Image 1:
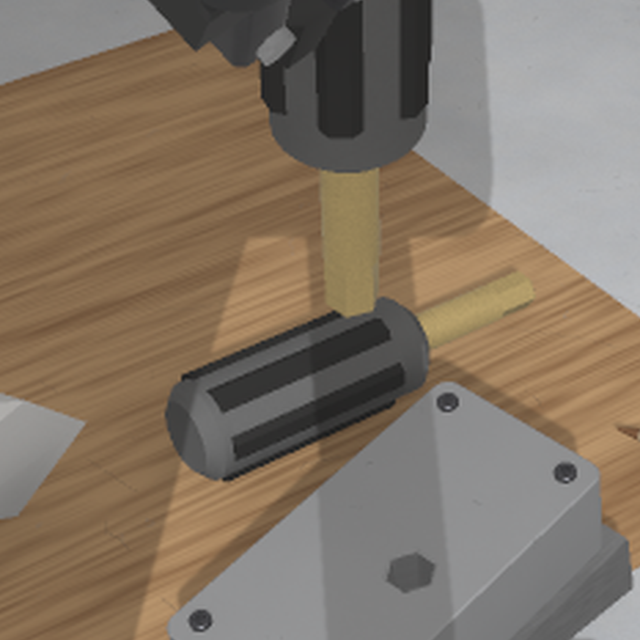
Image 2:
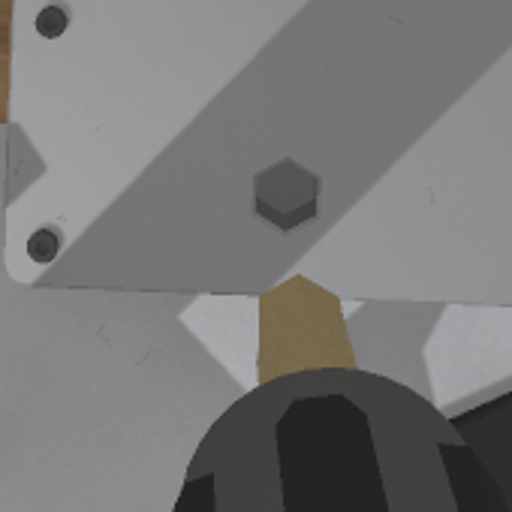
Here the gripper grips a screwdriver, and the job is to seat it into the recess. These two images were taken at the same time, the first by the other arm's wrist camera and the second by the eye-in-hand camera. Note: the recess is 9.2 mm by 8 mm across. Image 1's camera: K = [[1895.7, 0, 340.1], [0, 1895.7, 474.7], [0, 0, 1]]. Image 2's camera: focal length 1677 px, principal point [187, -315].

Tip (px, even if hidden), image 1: [352, 299]
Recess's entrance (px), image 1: [410, 570]
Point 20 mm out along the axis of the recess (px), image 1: [398, 499]
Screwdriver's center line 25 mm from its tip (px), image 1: [349, 179]
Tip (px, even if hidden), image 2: [298, 317]
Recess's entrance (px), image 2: [286, 196]
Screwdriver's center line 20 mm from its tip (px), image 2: [314, 415]
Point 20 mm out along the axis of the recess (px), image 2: [289, 232]
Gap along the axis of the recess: 66 mm
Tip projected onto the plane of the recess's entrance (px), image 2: [285, 174]
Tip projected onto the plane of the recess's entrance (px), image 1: [397, 563]

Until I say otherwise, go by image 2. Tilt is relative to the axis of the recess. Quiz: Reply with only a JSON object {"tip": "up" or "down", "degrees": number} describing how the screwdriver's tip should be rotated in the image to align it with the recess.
{"tip": "down", "degrees": 6}

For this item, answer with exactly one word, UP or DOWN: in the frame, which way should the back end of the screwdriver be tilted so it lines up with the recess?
UP

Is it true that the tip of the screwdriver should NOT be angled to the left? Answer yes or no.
yes

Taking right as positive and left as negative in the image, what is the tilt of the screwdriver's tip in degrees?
-2°

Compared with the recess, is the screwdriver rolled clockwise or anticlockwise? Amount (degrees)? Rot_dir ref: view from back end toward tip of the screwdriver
Anticlockwise, 2°

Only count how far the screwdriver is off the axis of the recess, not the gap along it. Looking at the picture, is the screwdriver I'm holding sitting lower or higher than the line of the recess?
higher
